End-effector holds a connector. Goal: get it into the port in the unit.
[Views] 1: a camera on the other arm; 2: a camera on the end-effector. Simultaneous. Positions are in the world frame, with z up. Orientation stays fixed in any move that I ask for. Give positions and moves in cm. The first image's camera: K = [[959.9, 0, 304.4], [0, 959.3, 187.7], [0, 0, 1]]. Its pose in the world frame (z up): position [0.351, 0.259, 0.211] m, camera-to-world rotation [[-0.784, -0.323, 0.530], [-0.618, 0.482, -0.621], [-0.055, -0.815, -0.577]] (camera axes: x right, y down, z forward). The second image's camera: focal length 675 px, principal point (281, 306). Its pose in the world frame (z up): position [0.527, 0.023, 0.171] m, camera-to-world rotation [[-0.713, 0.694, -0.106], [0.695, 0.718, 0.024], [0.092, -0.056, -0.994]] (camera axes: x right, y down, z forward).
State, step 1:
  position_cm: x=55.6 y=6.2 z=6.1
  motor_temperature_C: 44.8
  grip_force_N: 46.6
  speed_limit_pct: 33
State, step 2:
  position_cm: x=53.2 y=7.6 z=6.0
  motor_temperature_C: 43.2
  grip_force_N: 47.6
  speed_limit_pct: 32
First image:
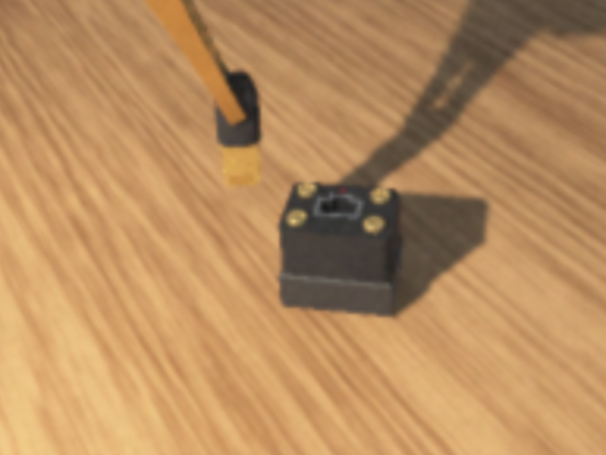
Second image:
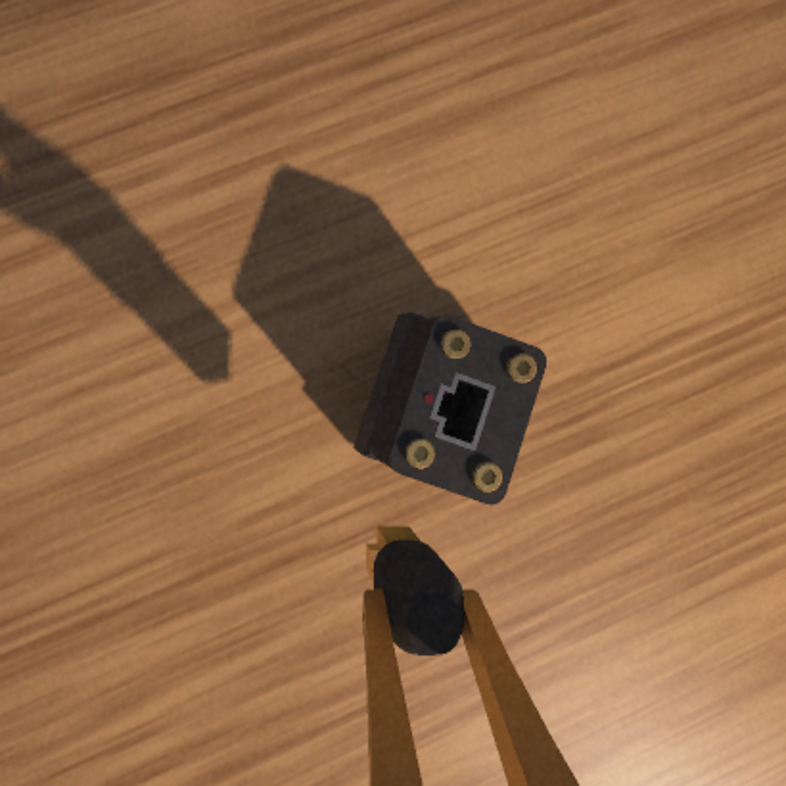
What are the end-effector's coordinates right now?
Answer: x=53.2 y=7.6 z=6.0
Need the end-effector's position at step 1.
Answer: x=55.6 y=6.2 z=6.1
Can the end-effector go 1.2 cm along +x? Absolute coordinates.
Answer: x=54.4 y=7.6 z=6.0
